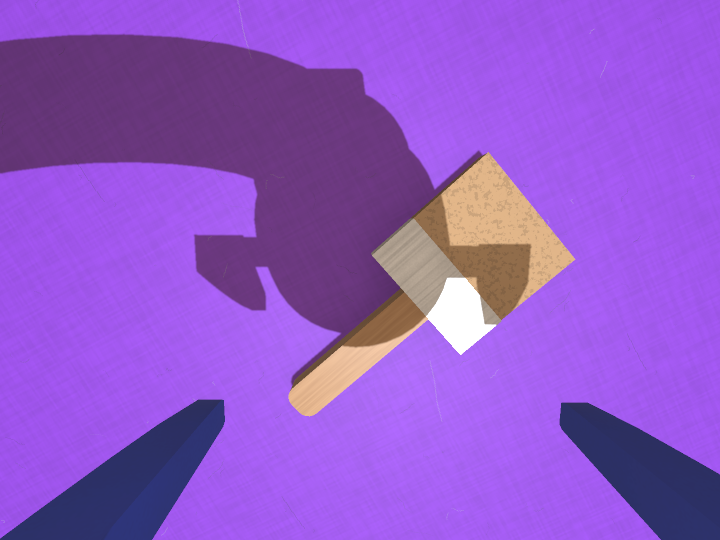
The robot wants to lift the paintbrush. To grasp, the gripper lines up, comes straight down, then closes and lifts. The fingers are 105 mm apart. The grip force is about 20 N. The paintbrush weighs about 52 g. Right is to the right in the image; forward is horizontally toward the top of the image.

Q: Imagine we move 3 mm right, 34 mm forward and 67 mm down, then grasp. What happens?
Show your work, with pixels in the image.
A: Open fingertips: (281, 272) and (493, 274)
Their height above the table: 7 mm
Way in: a finger hits the paintbrush at (497, 268).
Answer: A finger hits the paintbrush on the way in.

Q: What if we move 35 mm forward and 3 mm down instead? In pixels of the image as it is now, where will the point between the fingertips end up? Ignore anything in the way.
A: (392, 300)

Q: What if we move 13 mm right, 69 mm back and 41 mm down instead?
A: (410, 501)
